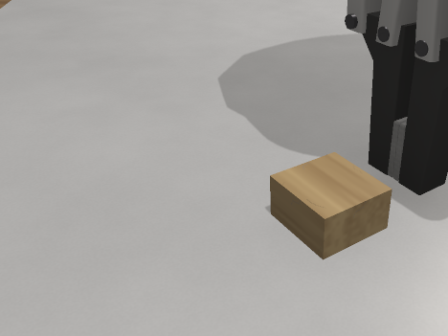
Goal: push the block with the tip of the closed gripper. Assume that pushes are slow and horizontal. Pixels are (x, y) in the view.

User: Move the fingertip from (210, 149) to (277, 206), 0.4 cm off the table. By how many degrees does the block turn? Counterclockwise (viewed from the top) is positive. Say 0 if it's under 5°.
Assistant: 29
